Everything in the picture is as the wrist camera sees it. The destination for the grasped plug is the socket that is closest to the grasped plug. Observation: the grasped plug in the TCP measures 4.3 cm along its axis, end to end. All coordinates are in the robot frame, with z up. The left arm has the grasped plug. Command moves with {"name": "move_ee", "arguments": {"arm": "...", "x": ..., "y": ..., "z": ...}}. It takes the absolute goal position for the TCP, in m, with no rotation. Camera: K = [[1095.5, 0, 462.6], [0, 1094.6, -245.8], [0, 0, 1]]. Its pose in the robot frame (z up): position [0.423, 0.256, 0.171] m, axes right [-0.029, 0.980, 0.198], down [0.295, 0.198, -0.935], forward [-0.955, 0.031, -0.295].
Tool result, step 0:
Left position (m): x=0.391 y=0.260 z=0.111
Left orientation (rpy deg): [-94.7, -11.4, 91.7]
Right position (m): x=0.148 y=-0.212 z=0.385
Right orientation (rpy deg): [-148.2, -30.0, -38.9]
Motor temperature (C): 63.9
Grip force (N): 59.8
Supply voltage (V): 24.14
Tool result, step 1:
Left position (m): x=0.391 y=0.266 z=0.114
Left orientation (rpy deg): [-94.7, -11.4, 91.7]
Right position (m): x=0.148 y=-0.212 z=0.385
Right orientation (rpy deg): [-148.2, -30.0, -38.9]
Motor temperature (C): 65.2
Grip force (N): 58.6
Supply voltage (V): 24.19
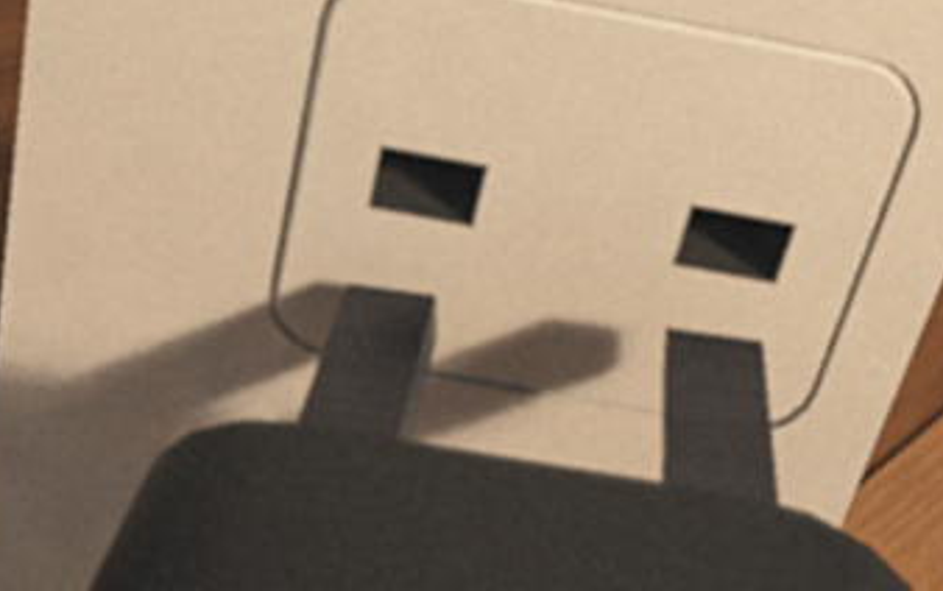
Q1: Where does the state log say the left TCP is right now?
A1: x=0.391 y=0.266 z=0.114
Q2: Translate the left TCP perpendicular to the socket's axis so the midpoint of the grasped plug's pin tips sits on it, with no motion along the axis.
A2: {"name": "move_ee", "arguments": {"arm": "left", "x": 0.391, "y": 0.267, "z": 0.121}}
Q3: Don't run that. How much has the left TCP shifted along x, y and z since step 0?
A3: x=0.000 y=0.006 z=0.003
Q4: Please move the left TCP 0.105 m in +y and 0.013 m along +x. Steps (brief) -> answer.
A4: Now at x=0.391 y=0.266 z=0.114
Move by x=0.013 y=0.105 z=0.000
x: 0.391 + 0.013 = 0.404
y: 0.266 + 0.105 = 0.371
z: 0.114 + 0.000 = 0.114
Answer: {"name": "move_ee", "arguments": {"arm": "left", "x": 0.404, "y": 0.371, "z": 0.114}}
